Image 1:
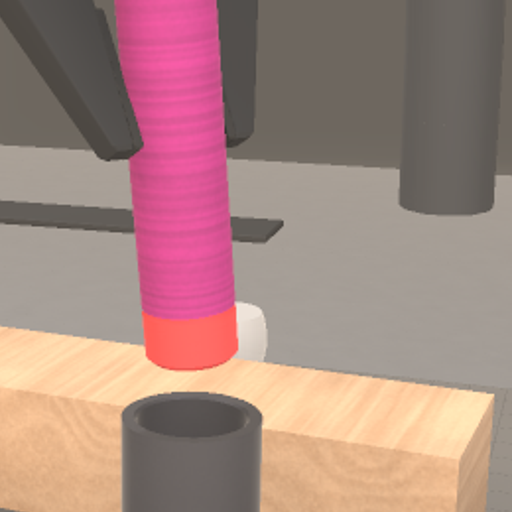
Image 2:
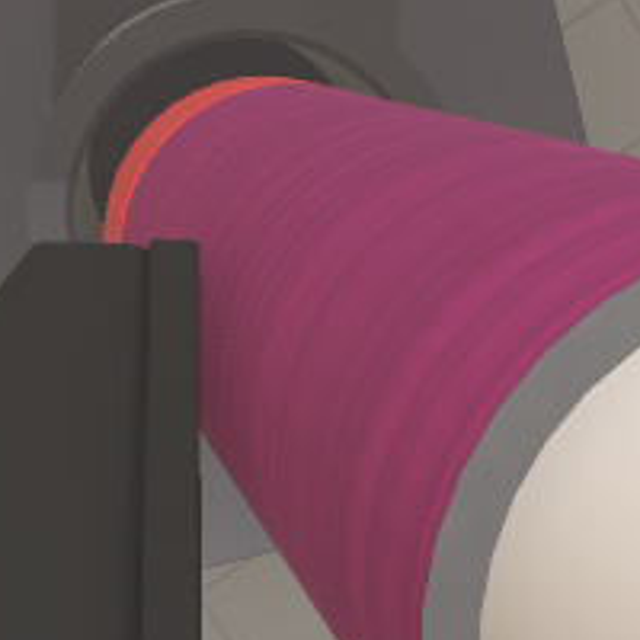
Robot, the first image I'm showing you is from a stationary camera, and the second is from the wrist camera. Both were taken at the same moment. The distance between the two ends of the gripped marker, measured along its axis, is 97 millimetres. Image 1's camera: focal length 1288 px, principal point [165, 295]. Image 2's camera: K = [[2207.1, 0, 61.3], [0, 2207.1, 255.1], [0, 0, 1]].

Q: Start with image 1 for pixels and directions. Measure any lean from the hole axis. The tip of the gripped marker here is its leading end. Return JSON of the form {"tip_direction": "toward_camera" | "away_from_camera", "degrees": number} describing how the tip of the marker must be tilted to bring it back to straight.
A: {"tip_direction": "toward_camera", "degrees": 3.4}

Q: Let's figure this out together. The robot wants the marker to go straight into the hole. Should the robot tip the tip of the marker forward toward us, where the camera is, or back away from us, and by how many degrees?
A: Forward toward us, 3.4 degrees.

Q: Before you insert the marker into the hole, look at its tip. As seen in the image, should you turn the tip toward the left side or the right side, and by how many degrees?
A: The left side, 4.5 degrees

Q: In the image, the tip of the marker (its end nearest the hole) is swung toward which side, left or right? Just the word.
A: right
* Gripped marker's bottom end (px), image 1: [192, 355]
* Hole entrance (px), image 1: [191, 415]
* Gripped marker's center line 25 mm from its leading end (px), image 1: [181, 217]
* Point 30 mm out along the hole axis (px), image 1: [193, 250]
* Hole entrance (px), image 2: [247, 212]
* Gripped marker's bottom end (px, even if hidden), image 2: [258, 232]
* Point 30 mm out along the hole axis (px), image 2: [282, 279]
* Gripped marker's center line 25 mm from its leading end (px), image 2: [353, 299]
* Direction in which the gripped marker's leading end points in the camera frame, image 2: [-0.07, -0.12, 0.99]
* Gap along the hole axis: 11.2 mm
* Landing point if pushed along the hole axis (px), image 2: [247, 211]
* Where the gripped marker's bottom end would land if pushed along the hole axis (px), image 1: [191, 415]
